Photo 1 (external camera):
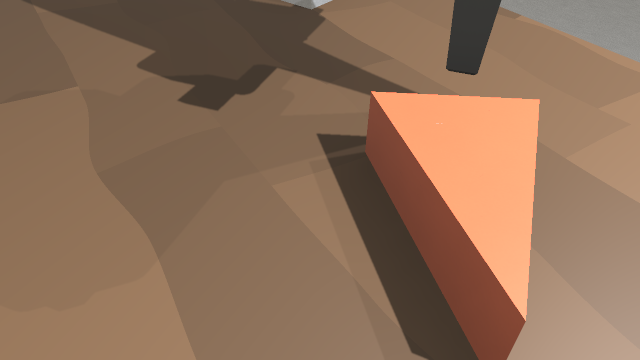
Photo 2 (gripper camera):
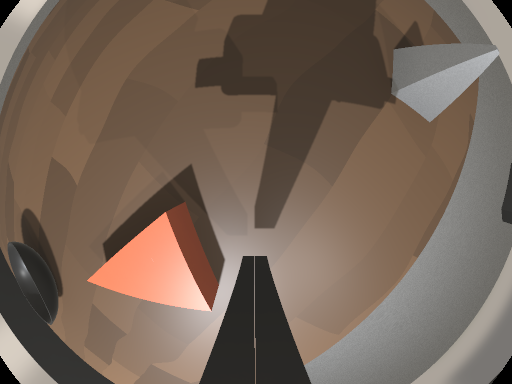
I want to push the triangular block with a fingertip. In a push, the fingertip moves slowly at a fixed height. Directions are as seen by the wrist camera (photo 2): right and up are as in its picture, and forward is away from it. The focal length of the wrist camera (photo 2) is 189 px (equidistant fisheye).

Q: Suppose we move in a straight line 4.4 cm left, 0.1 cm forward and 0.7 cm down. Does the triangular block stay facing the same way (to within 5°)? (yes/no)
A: yes

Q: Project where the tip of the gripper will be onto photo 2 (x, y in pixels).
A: (181, 271)
